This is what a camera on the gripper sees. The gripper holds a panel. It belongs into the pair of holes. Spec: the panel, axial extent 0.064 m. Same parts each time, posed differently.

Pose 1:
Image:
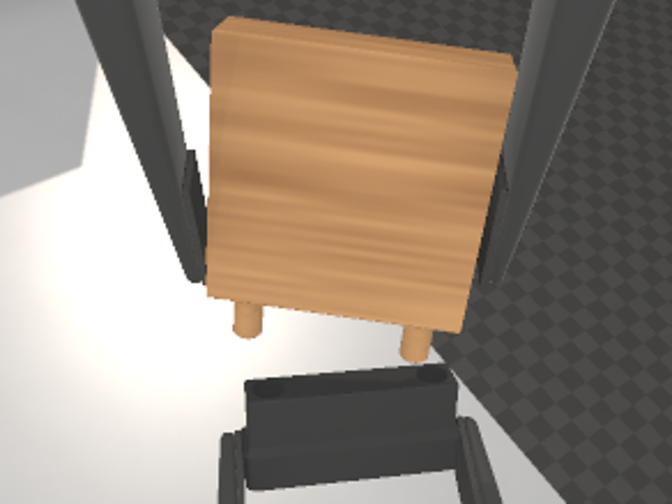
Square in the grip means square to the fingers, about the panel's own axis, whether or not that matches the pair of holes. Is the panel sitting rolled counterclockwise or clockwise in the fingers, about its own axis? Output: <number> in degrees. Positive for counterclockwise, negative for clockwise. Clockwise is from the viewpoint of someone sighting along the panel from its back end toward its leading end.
-5.1
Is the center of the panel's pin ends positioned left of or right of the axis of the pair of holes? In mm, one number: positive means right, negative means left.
-5
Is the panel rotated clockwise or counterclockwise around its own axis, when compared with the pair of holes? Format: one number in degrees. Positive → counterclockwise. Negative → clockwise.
-15.6

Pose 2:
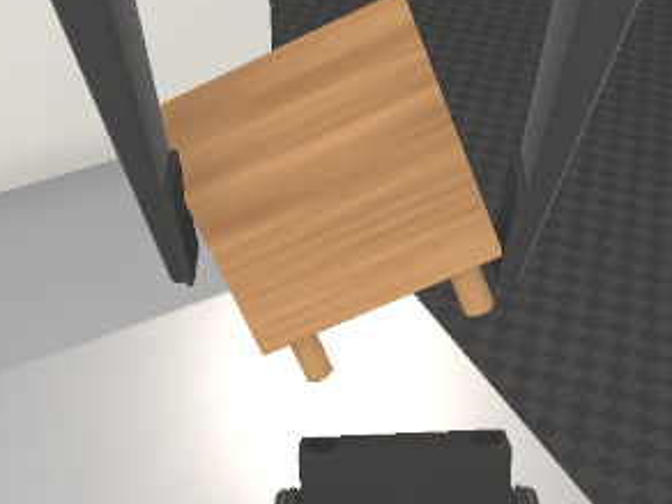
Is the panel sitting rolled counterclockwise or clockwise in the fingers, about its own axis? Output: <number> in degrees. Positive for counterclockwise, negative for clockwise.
-0.3
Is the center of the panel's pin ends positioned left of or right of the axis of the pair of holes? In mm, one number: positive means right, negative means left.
0
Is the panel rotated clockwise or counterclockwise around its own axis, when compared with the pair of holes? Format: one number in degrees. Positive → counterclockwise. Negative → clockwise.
0.0

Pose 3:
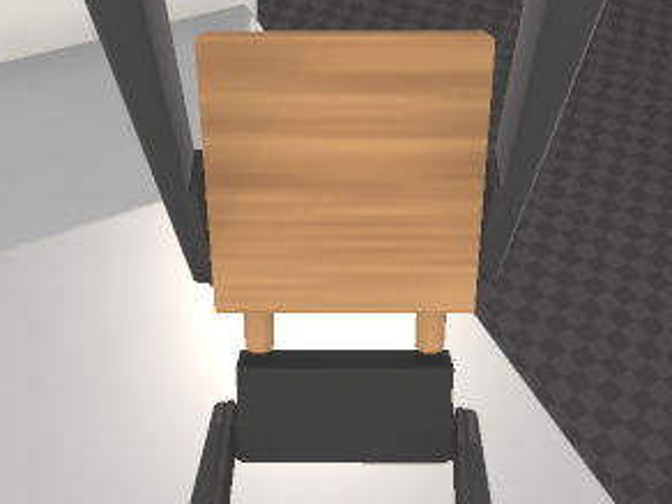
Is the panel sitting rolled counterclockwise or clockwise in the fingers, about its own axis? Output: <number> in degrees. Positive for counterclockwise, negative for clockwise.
0.0
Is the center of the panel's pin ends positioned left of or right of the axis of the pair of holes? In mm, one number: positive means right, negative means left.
0
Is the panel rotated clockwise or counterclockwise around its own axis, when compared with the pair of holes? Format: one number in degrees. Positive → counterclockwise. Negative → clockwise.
0.0

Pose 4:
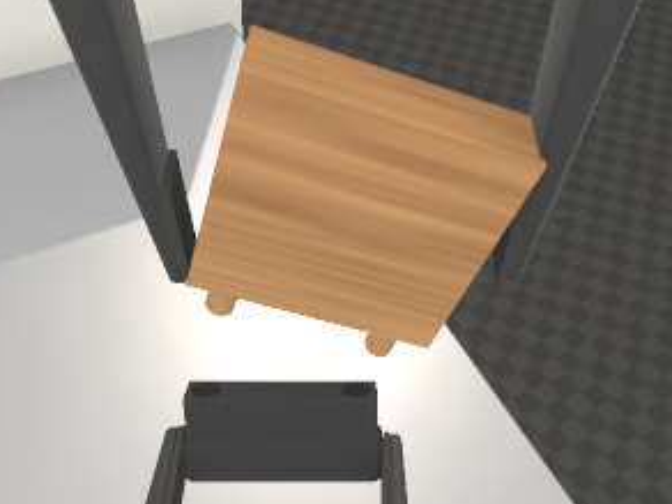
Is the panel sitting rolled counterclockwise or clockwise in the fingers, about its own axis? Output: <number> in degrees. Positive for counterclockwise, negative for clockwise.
-4.1
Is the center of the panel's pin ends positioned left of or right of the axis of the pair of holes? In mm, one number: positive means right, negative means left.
+5
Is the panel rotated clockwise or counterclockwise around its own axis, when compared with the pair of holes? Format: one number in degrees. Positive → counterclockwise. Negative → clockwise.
0.0

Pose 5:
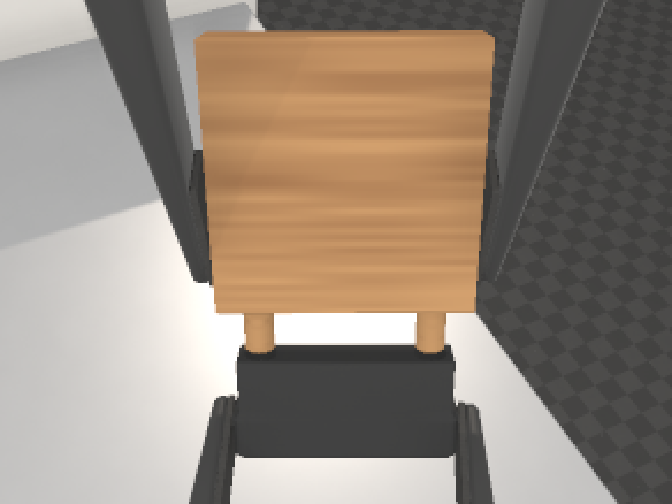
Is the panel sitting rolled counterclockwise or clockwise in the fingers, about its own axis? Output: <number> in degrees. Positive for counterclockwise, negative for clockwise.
0.0
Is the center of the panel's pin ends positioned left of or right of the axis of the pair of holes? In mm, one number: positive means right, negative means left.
0
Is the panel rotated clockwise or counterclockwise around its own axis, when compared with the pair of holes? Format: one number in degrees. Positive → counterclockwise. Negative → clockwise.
0.0

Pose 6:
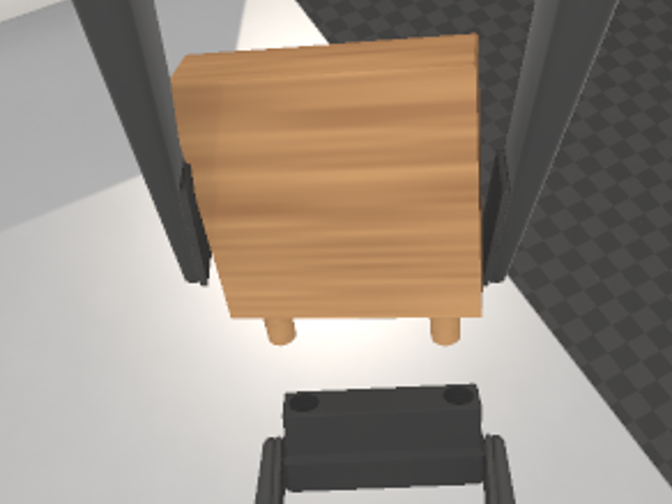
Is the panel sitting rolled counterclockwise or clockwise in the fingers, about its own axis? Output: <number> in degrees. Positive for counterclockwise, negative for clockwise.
-8.3
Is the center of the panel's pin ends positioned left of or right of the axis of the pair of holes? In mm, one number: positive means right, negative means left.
-4
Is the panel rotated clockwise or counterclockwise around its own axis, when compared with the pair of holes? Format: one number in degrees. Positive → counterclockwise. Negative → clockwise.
-9.4

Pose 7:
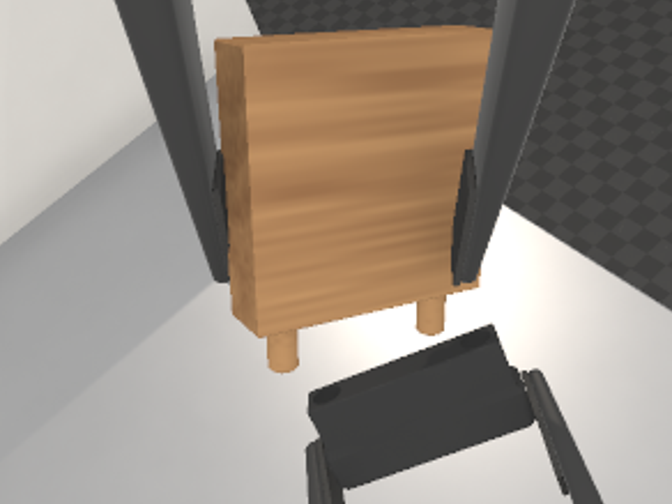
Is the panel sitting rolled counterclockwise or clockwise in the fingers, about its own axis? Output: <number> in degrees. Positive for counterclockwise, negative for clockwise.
+29.5
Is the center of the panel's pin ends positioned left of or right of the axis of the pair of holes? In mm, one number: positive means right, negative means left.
-6
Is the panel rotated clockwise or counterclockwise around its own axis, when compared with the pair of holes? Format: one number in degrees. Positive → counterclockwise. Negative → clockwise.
+29.5

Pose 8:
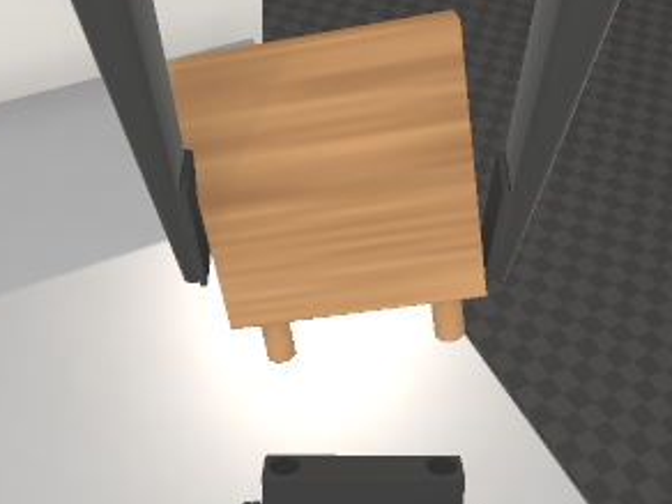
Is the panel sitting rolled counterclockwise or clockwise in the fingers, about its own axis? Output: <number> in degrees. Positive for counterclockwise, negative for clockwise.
-2.8
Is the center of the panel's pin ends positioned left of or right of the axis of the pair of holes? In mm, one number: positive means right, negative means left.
0
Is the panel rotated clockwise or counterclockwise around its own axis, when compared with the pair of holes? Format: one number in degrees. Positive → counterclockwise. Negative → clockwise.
-2.8
